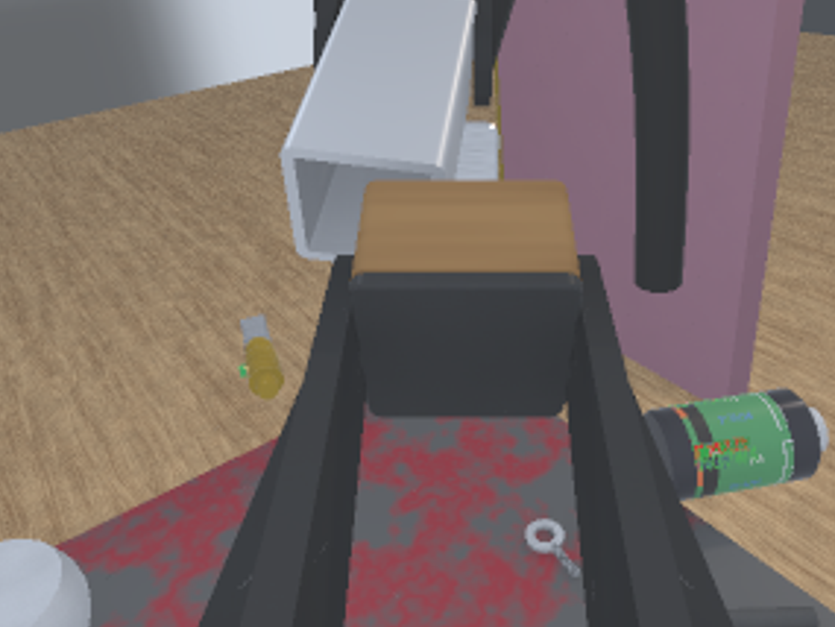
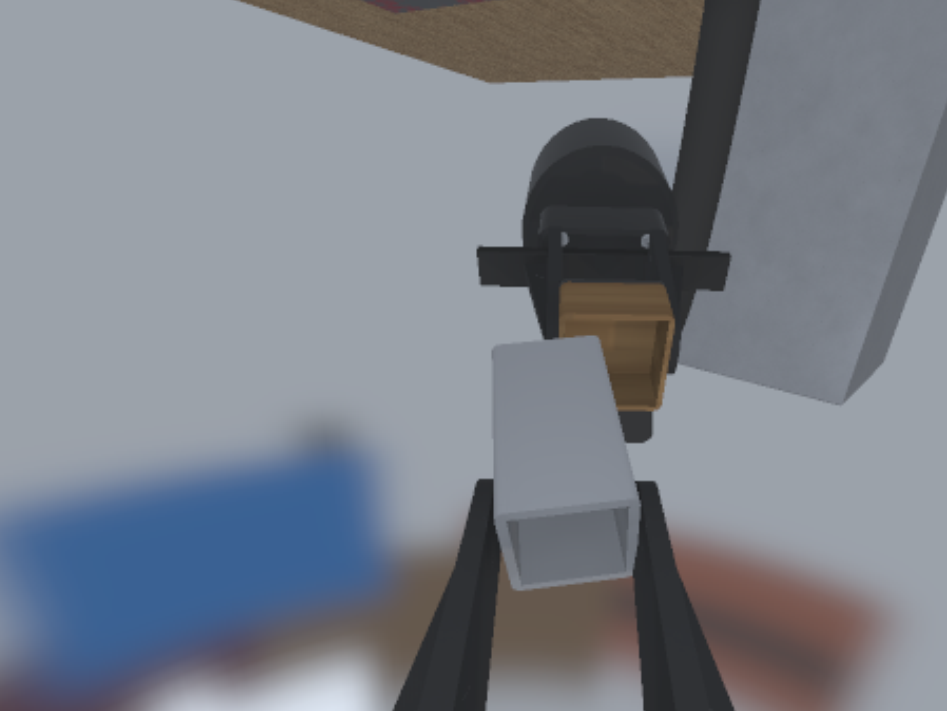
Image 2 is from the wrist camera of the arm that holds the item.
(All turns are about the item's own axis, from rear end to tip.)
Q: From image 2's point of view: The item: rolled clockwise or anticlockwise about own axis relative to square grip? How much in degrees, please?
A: anticlockwise, 4°
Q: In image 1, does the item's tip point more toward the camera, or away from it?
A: toward
